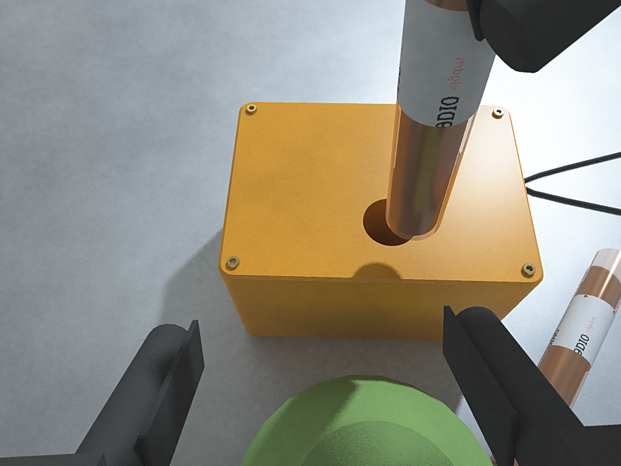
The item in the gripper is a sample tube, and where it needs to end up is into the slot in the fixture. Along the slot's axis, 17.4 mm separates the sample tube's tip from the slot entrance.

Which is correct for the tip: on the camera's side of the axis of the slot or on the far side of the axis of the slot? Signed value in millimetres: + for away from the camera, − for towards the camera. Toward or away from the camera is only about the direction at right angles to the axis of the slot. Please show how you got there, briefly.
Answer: Tip at [413, 216], slot at [390, 221]
Gap along the axis ≈ 17.4 mm
Pushed straight in, it lands at [404, 242]
Its miss has a component of 15.7 px towards the camera
Scale that way ≈ 2.48 px/mm
Offset = 15.7 / 2.48 = 6.3 mm
Answer: -6.3
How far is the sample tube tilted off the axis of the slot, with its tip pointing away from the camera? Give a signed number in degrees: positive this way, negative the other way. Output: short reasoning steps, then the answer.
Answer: Tip at [413, 216]
50 mm back along its center line: [434, 112]
If it were straight, that would be at [450, 104]
The difference has a component of 10.9 px towards the camera
At about 3.34 px/mm, that's 10.9 / 3.34 = 3.3 mm
Its rear end leans asin(3.3 / 50) = 4° that way, so its tip points away from the camera
Answer: 4
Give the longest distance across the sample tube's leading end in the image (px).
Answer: 51 px
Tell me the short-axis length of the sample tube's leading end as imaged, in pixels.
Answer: 44 px
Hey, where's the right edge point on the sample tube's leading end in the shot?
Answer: [438, 223]
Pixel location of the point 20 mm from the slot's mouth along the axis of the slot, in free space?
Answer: [398, 190]
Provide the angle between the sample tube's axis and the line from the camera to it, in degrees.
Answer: 28°
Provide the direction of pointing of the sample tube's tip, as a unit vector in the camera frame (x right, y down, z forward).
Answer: [0.09, 0.44, 0.90]
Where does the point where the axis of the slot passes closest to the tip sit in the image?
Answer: [397, 195]
